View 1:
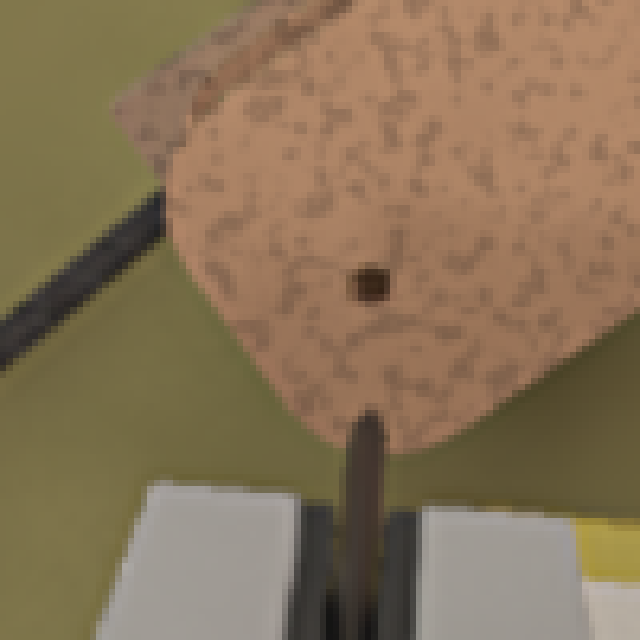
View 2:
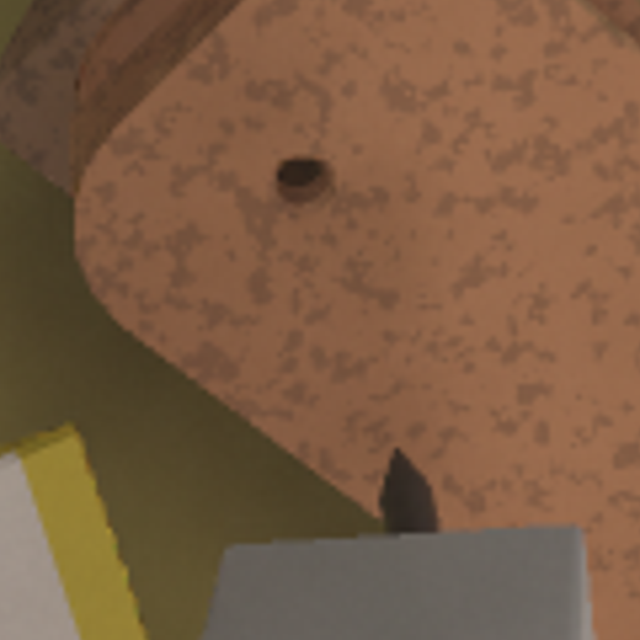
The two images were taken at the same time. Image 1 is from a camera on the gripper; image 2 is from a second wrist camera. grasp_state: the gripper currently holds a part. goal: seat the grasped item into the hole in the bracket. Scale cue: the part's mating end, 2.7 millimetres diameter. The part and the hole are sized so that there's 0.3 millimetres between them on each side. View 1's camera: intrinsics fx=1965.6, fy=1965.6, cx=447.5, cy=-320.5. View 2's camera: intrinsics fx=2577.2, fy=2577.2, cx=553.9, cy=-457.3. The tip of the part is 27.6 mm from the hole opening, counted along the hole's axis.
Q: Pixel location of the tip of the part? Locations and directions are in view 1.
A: (370, 409)
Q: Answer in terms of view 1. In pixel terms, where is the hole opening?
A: (372, 288)
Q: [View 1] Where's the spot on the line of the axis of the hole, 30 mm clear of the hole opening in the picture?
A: (372, 463)
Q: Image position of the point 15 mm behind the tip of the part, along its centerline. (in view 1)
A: (360, 521)
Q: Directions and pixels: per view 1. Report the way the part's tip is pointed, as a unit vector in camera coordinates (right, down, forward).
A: [0.00, -0.07, 1.00]
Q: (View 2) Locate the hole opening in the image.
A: (301, 185)
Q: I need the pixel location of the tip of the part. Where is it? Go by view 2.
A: (396, 450)
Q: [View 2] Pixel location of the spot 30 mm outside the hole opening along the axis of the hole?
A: (352, 495)
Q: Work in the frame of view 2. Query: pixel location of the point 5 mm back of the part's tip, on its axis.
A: (408, 509)
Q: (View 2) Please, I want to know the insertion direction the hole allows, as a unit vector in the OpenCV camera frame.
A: [-0.18, -0.28, 0.94]
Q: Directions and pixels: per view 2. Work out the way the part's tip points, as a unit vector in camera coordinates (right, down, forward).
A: [-0.17, -0.24, 0.96]
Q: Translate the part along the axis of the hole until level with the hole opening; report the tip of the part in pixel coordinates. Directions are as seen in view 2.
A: (343, 173)
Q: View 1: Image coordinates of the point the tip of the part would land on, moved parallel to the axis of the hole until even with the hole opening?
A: (370, 257)
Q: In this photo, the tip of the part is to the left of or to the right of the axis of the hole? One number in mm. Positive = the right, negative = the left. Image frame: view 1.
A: -0.1
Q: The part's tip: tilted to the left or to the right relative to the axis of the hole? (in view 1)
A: right
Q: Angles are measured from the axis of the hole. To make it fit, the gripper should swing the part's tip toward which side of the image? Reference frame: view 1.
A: Left
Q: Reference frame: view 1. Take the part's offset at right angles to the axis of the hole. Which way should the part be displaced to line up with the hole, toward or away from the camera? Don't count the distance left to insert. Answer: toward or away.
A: away
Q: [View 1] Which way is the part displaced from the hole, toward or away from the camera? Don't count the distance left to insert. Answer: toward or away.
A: toward
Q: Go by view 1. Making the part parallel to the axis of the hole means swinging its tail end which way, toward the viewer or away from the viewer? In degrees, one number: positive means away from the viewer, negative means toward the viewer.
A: 0.2
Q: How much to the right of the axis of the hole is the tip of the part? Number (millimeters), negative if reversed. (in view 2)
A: 2.6
